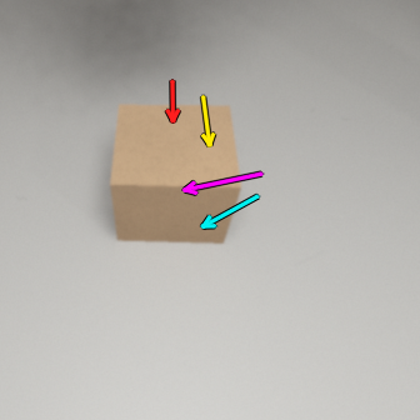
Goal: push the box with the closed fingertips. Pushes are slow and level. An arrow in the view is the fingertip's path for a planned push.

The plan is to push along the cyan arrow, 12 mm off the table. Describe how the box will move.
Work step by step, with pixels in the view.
The push goes from (257, 196) to (203, 226).
In the view, it goes mostly left.
The center of mass is at (172, 175). Projected to the push's height, it's at (170, 192).
The push's line passes below the center of mass.
Pushing left, below the center of mass, turns it clockwise.
Answer: It slides, and turns clockwise by about 40° (seen from above).
